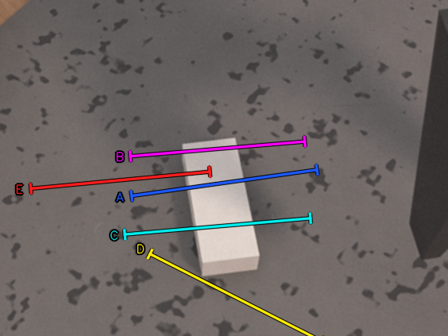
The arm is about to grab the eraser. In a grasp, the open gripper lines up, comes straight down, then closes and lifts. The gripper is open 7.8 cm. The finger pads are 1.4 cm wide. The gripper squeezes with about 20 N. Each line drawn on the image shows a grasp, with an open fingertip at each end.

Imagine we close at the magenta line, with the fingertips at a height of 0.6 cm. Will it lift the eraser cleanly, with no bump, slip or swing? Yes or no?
Yes
